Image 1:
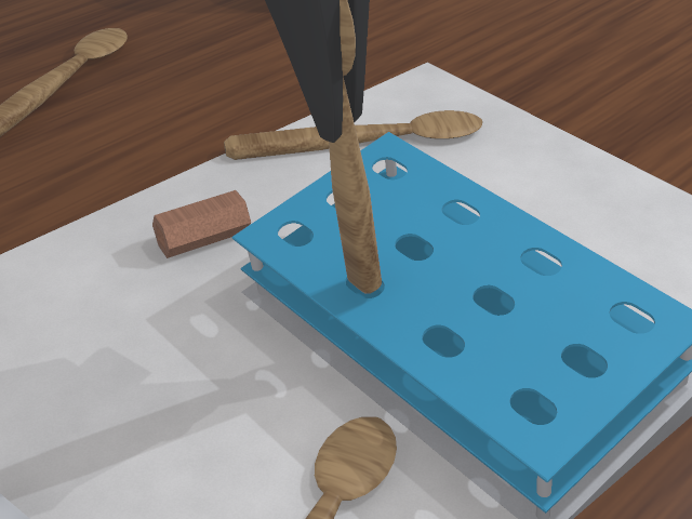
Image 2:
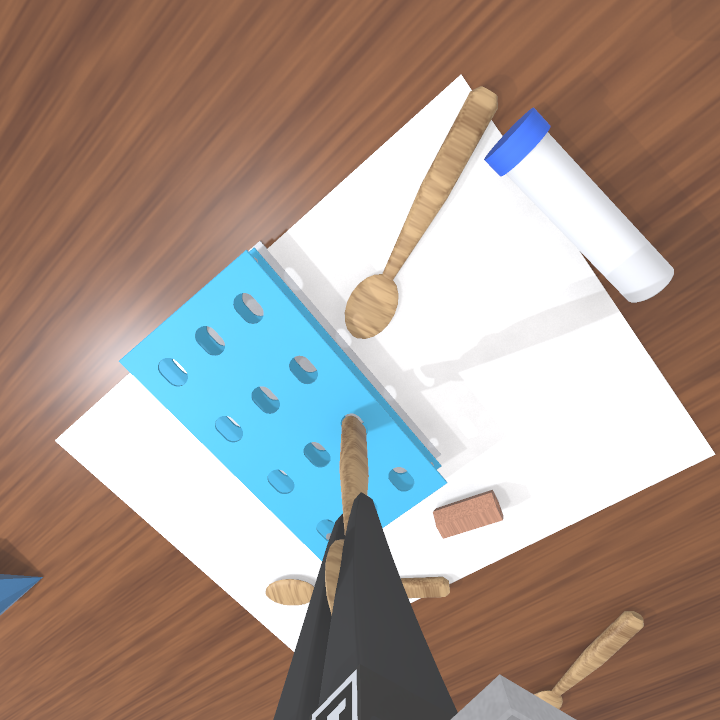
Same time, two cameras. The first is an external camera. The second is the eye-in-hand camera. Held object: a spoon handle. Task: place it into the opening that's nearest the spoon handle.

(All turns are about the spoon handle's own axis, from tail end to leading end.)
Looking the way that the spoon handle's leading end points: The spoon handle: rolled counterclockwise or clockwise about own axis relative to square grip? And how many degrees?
14 degrees clockwise

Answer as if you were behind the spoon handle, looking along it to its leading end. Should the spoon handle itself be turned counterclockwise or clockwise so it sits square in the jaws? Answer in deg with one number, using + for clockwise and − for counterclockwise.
-14

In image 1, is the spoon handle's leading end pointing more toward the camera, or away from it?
away

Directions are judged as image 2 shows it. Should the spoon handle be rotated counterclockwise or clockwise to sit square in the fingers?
counterclockwise

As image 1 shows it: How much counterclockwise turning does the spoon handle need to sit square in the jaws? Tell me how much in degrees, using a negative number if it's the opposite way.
+14
